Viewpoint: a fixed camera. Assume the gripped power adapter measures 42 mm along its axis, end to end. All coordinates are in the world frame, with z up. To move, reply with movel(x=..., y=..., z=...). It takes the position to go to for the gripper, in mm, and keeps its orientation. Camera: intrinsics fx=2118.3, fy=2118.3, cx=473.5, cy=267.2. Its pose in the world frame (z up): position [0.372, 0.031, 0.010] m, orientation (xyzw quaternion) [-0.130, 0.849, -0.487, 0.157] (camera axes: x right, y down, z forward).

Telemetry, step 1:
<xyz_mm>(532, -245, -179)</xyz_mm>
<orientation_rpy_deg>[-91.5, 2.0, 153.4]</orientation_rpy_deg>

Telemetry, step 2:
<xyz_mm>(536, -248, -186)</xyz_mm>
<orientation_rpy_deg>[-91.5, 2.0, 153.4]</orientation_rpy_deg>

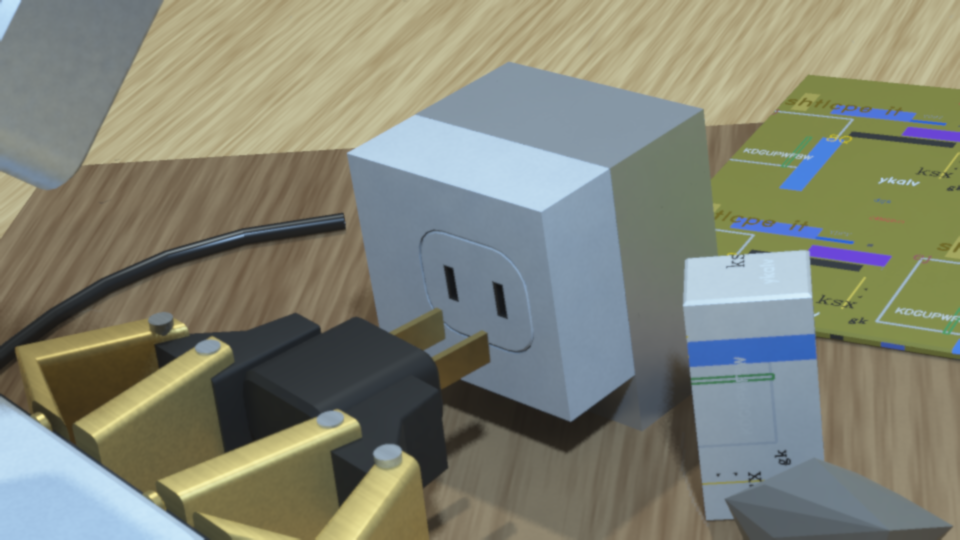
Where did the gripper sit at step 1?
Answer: (532, -245, -179)
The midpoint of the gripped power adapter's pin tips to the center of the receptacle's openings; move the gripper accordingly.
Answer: movel(x=537, y=-258, z=-183)
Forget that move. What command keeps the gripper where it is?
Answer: movel(x=536, y=-248, z=-186)
